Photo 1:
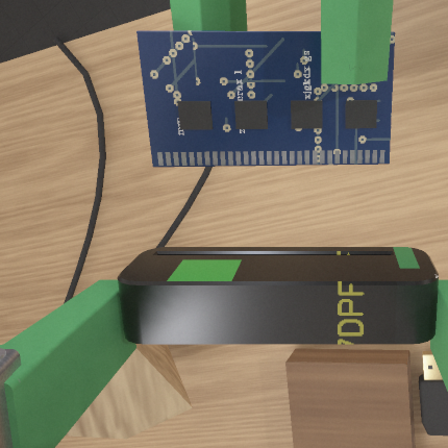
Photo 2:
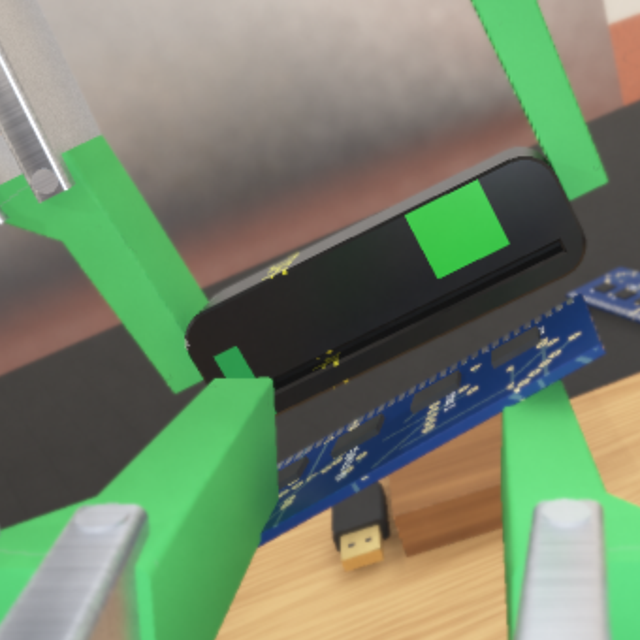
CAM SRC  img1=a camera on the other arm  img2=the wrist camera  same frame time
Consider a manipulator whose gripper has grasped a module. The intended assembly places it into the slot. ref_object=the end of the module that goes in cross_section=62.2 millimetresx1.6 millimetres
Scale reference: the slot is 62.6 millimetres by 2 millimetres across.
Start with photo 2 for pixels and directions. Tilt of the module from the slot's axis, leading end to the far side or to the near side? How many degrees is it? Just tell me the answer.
3° to the far side

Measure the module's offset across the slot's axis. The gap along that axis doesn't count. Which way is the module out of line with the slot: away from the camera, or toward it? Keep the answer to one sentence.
It is out of line away from the camera.

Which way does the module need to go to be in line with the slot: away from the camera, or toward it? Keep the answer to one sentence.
It needs to go toward the camera.

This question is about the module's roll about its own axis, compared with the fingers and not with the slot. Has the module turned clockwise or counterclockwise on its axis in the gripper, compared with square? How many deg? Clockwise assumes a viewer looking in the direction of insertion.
30° counterclockwise

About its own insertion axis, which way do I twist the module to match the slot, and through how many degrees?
Clockwise, through 4 degrees.

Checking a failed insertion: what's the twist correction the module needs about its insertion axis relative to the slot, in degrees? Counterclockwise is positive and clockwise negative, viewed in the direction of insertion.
-4°

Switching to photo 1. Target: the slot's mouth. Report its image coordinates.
(273, 253)

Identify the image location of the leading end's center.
(273, 165)

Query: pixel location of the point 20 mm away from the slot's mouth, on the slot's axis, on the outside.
(271, 180)

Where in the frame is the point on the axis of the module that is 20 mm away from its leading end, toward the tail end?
(270, 88)

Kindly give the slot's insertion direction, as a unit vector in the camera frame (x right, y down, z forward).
[0.00, 0.96, 0.27]

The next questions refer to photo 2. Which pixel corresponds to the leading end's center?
(421, 387)

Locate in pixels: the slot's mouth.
(413, 319)

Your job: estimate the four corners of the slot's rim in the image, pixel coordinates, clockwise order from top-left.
(268, 383), (555, 243), (560, 253), (273, 392)

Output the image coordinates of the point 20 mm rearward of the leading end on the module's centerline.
(408, 428)

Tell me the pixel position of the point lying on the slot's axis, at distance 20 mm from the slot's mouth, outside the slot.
(406, 353)

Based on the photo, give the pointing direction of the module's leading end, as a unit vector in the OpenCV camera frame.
[0.00, -0.15, 0.99]

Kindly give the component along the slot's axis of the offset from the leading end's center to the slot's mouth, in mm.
22.8

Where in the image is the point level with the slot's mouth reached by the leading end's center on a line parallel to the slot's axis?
(427, 344)

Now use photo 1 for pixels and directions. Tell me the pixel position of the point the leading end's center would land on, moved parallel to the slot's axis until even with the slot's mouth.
(275, 246)
